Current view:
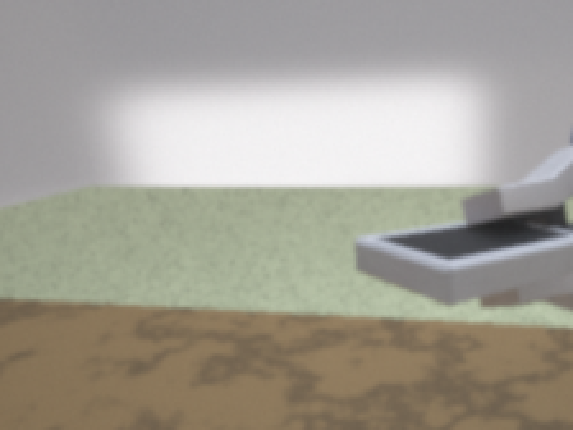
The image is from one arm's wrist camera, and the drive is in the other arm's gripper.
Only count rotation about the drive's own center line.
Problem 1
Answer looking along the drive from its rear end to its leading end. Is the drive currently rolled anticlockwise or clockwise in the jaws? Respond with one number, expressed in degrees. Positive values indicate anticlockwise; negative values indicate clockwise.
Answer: 19
